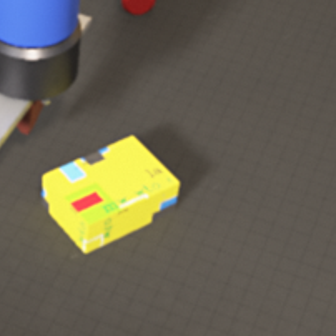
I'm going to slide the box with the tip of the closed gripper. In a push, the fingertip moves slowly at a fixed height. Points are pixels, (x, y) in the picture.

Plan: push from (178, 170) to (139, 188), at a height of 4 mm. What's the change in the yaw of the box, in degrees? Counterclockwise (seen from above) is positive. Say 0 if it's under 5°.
0
